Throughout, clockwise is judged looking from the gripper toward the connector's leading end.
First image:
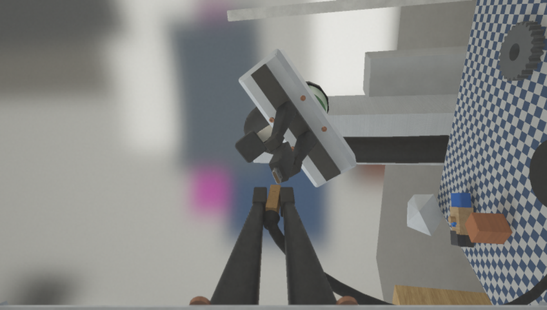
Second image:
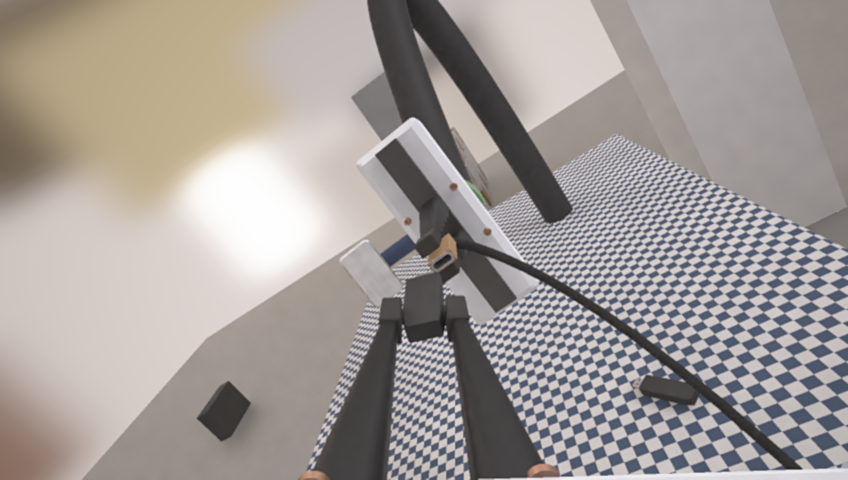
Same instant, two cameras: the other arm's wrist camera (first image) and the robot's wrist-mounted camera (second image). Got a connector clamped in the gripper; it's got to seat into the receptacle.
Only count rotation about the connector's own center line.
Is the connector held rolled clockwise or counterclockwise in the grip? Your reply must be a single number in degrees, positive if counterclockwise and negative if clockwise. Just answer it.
13
